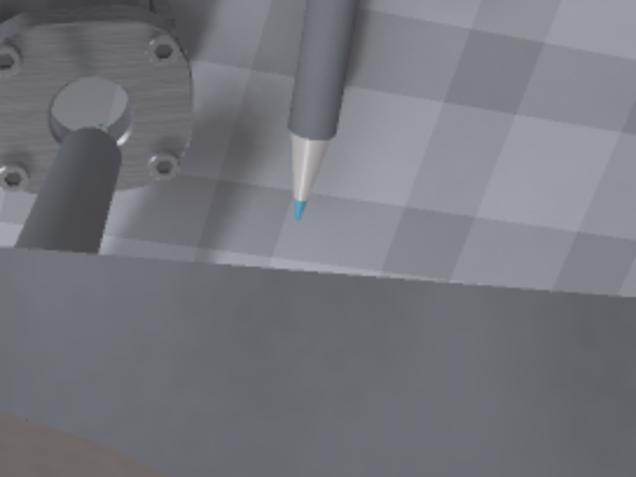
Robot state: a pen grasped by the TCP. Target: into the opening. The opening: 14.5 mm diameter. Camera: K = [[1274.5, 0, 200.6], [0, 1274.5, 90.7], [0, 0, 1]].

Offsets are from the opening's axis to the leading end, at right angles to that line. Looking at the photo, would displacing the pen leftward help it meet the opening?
Yes

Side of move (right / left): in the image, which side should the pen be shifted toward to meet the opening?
Left

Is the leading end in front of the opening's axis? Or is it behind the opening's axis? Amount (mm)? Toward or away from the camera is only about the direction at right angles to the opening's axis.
3.2 mm in front

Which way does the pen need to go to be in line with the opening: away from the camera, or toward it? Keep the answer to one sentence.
It needs to go away from the camera.

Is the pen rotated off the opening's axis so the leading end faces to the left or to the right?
Right

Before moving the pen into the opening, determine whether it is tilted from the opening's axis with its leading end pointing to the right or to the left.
Right

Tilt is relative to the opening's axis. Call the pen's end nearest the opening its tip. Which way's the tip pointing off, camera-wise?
Away from the camera.

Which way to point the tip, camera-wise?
Toward the camera.
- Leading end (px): [101, 126]
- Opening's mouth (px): [92, 116]
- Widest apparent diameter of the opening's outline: 82 px
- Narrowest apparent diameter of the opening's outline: 72 px
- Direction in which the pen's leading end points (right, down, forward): [0.01, -0.21, 0.98]
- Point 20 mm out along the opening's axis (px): [103, 172]
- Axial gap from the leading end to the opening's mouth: 10.4 mm
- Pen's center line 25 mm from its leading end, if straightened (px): [117, 203]
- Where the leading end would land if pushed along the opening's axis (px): [95, 98]
